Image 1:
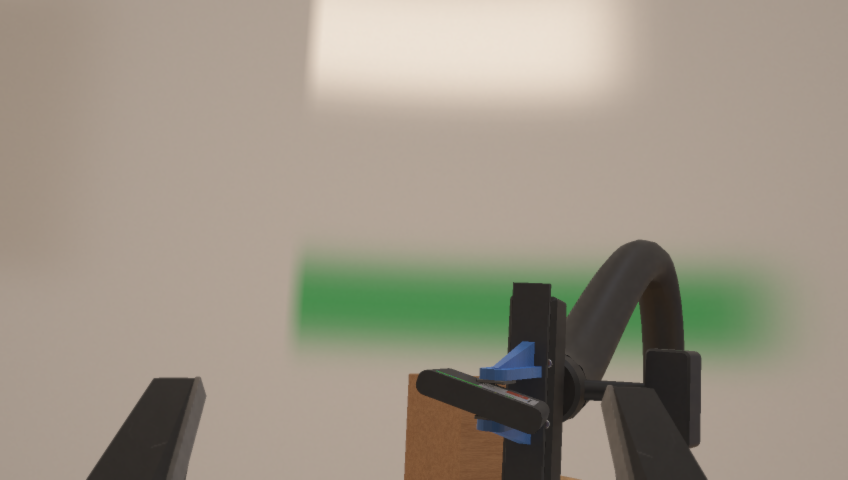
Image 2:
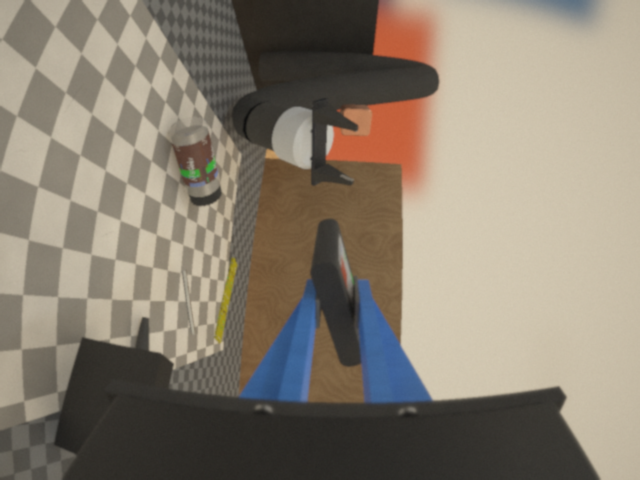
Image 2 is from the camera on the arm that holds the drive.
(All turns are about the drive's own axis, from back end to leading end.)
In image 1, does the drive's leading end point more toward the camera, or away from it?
toward
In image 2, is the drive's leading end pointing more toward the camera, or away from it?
away
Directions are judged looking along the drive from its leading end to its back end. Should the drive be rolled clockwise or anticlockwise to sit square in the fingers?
anticlockwise
